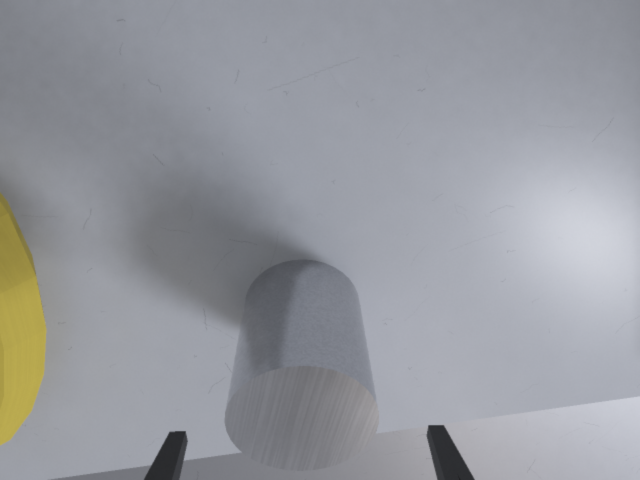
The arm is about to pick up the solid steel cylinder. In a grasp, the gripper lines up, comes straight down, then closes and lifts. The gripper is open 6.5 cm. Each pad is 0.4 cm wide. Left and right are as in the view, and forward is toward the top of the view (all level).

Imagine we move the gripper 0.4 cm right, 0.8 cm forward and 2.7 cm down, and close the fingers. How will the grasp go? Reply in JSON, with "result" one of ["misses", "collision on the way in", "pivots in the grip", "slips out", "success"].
{"result": "success"}

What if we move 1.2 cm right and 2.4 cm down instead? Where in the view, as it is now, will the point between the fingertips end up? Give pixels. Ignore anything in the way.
(346, 368)

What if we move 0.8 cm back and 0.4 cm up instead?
(308, 463)

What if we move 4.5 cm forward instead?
(305, 299)
